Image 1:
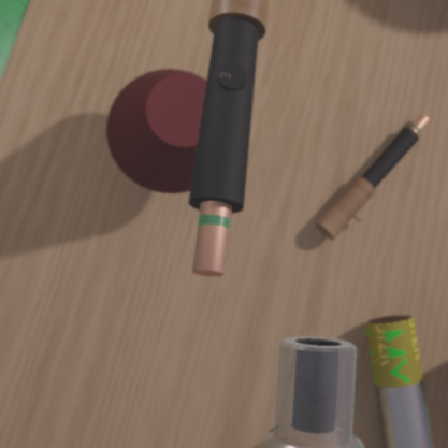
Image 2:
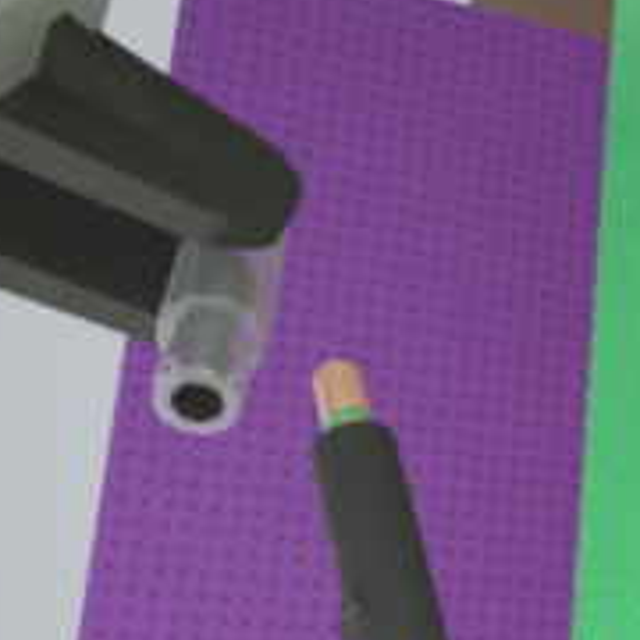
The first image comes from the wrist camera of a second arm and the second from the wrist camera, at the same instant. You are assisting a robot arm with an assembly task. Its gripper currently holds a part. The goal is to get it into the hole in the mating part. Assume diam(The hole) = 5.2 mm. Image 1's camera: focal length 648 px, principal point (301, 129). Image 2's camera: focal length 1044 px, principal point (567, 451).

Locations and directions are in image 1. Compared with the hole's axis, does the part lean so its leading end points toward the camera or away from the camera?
Toward
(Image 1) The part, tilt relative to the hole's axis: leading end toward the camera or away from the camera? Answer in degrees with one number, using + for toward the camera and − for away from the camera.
14
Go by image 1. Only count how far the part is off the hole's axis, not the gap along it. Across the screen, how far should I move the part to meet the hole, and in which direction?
14.9 mm to the right
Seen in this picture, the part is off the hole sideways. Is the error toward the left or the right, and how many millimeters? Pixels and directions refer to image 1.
Toward the left, 14.9 mm
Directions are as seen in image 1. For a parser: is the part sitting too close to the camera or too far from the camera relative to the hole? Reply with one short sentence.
It is too far from the camera.
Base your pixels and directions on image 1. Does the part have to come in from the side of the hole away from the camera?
Yes
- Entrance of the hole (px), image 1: (318, 342)
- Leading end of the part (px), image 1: (208, 273)
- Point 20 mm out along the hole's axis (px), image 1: (327, 179)
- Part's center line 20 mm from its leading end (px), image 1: (223, 141)
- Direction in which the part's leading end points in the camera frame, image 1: [-0.06, 0.91, -0.40]
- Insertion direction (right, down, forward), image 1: [-0.06, 0.98, -0.17]
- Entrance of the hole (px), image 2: (197, 403)
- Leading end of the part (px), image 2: (336, 376)
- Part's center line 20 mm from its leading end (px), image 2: (375, 534)
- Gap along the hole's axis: 6.9 mm
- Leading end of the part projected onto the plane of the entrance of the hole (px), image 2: (340, 335)
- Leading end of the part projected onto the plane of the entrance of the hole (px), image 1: (203, 324)
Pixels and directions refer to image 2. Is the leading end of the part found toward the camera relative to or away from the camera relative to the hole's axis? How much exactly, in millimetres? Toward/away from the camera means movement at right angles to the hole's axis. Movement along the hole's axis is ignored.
12.4 mm toward
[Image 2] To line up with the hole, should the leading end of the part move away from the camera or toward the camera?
Away
